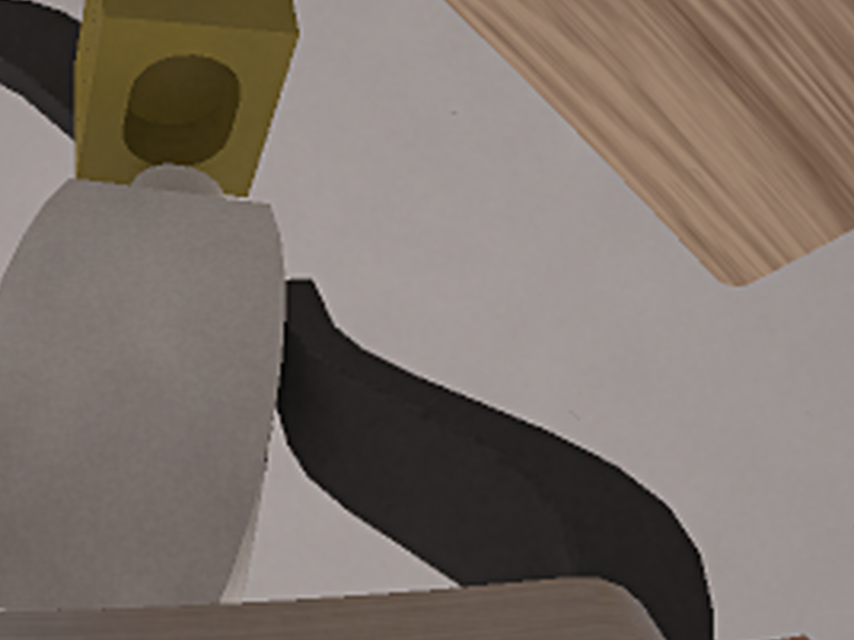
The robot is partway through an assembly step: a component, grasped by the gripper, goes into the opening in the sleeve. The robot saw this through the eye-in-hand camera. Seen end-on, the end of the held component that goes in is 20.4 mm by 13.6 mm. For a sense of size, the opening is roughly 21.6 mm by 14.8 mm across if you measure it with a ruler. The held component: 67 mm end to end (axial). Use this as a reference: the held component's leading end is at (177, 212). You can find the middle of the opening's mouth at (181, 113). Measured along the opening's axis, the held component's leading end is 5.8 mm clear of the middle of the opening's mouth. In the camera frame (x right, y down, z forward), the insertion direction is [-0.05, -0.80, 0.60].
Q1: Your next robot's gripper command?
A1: Tilt the component's tail end 12° right, pivoting on its tip. Turn it 9° clockwise, as seen from its tail end. Shift the component 1.6 mm right and 13.5 mm toward the camera. Then guide it straight in.

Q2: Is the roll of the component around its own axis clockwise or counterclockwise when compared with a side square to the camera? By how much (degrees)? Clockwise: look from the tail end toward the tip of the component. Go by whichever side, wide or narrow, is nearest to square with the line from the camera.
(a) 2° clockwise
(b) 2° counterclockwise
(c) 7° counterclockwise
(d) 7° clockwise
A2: c

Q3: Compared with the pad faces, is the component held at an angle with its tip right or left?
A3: Right

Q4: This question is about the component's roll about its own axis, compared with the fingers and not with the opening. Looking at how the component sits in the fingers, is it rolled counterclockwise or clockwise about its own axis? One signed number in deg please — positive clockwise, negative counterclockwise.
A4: 0
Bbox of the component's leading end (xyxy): [131, 164, 224, 256]
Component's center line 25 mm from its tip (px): (147, 359)
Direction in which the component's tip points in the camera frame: [0.16, -0.78, 0.60]
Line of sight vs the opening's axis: 45°
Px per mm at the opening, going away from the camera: 5.2
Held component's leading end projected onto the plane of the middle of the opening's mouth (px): (175, 181)
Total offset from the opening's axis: 13.6 mm
